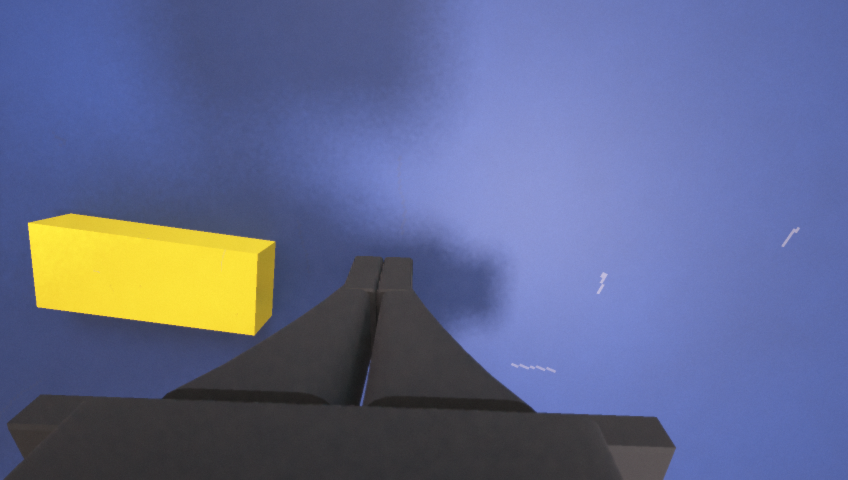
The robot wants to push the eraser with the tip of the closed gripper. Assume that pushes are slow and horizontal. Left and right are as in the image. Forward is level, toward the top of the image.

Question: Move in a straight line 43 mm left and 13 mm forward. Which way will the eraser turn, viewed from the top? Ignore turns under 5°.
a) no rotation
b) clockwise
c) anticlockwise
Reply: c
